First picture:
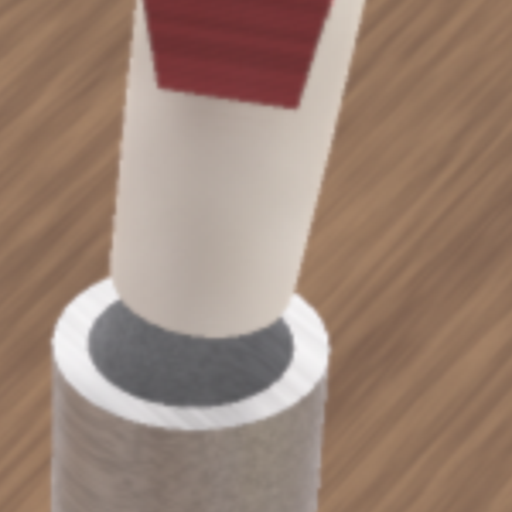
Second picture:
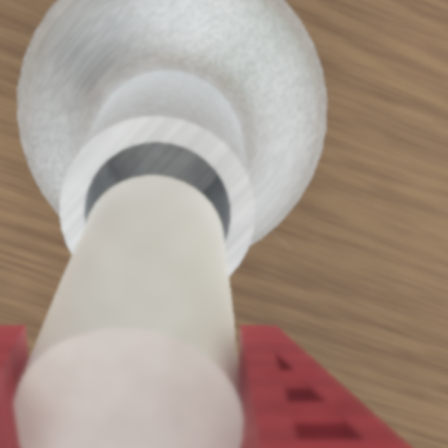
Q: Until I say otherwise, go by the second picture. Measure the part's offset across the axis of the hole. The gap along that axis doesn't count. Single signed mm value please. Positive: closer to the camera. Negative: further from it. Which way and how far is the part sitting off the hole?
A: -0.8

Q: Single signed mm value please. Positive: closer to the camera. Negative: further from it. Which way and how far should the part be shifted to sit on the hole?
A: 0.8

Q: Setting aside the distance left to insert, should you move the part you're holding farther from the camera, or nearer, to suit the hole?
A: Nearer

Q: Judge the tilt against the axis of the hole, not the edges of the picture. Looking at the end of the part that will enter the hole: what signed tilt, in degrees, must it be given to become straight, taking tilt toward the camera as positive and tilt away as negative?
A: -5.7°

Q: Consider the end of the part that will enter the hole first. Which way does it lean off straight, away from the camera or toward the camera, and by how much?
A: Toward the camera, 5.7°

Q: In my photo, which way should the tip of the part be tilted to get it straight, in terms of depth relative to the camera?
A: Away from the camera
